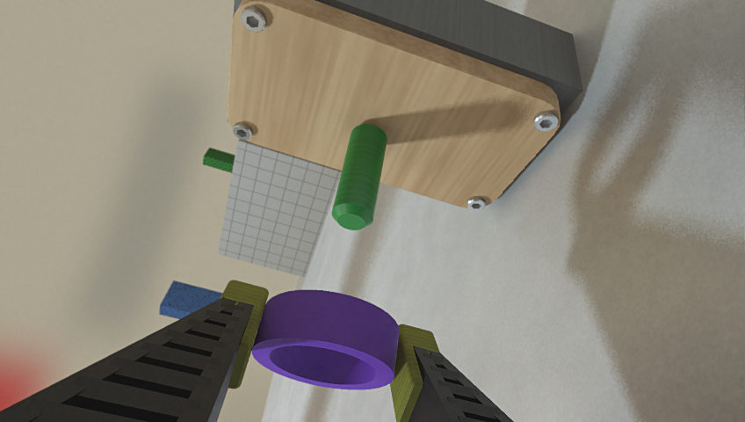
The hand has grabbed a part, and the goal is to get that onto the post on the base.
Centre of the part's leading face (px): x=332, y=321
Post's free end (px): x=351, y=222
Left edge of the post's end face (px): x=337, y=219
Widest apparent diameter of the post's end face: 28 px
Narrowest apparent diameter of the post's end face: 16 px
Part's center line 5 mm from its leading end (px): x=327, y=343
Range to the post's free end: 12.3 cm
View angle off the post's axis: 56°
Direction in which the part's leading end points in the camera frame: [0.14, -0.80, 0.59]
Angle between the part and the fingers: 40°
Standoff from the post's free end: 29.6 mm
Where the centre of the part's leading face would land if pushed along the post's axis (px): x=354, y=211
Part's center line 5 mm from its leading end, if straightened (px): x=327, y=343
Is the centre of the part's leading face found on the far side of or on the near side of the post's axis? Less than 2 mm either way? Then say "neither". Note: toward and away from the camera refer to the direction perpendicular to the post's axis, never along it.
Near side
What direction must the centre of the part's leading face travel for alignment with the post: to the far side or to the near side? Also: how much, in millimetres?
5.0 mm to the far side
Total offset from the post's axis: 5.0 mm
